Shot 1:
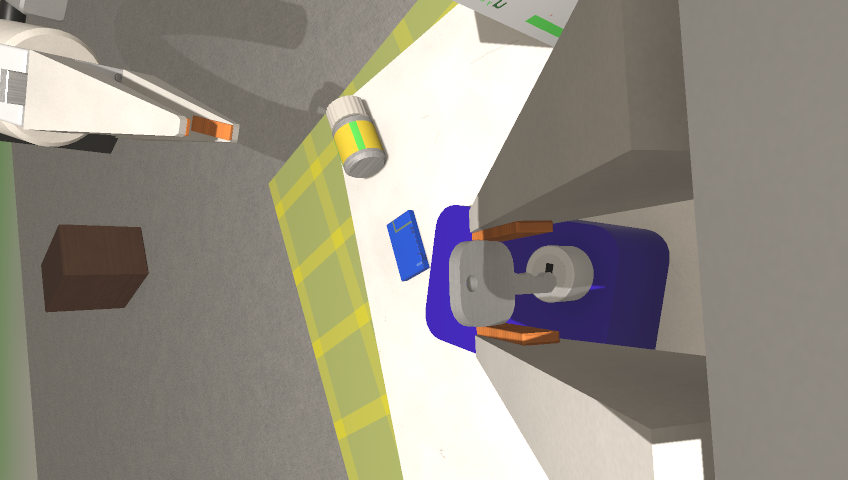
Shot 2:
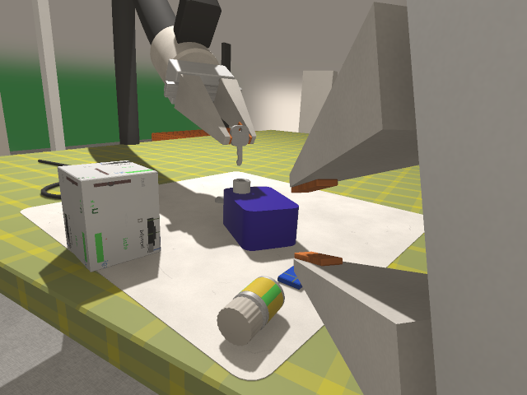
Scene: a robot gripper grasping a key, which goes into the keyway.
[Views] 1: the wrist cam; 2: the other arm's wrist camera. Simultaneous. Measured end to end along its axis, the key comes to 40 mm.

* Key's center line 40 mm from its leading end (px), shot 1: x=455, y=284
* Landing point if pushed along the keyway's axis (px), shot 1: x=577, y=279
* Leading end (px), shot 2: x=238, y=165
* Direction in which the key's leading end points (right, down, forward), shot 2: [-0.04, 0.96, 0.28]
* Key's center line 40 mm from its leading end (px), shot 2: x=239, y=125
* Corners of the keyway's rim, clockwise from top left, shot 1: x=546, y=262, x=553, y=264, x=550, y=285, x=543, y=283
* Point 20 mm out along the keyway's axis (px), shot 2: x=242, y=160
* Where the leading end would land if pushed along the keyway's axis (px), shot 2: x=238, y=178
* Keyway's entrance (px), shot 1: x=548, y=273
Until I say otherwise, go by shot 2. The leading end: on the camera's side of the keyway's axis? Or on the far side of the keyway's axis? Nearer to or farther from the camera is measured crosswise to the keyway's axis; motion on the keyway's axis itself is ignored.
Far side
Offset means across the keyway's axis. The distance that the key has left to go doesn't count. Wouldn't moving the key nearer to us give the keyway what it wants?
Yes
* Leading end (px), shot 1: x=552, y=280
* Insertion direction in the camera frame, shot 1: [0.72, 0.02, 0.70]
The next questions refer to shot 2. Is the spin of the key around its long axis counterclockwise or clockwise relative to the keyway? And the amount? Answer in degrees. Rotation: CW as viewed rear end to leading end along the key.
Counterclockwise, 13°
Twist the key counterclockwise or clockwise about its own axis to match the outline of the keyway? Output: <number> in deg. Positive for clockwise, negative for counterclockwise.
13
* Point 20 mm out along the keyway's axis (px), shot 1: x=508, y=275
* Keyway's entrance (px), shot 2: x=241, y=180
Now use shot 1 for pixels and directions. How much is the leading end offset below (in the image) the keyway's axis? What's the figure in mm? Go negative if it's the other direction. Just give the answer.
2.1
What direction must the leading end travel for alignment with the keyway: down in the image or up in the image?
Up
